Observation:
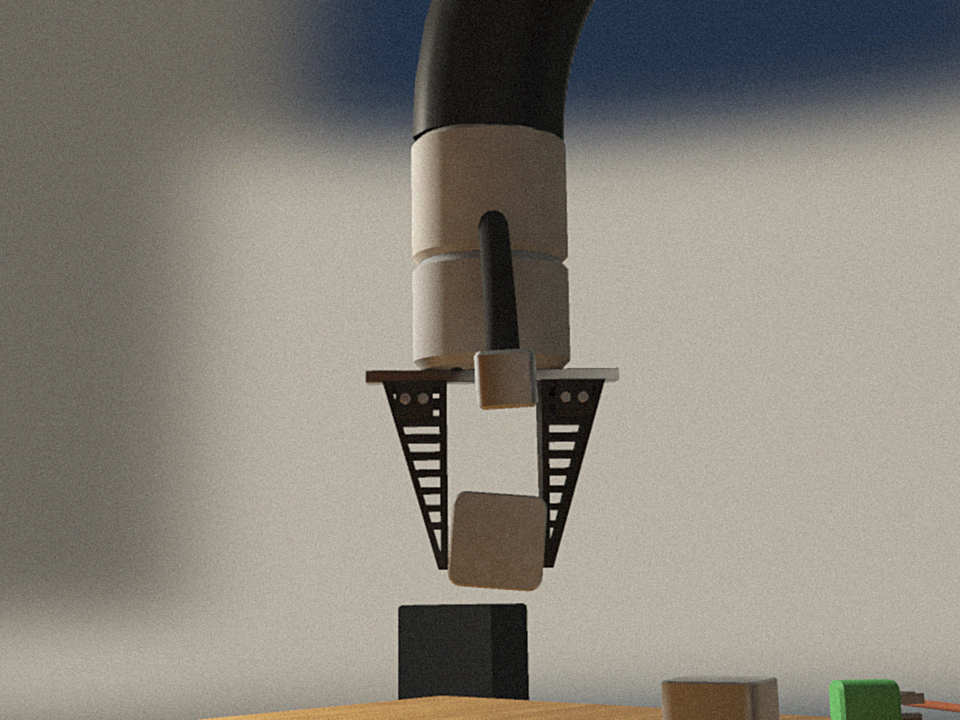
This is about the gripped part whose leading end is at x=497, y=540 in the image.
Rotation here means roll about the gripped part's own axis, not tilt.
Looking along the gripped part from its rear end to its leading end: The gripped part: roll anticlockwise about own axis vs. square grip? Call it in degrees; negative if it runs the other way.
5.0
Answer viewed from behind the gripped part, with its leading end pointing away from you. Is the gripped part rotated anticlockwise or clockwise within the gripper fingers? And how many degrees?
5.0 degrees anticlockwise
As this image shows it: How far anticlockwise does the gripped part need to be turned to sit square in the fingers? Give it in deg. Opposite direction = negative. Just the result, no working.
5.0
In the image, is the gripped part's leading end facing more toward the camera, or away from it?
toward
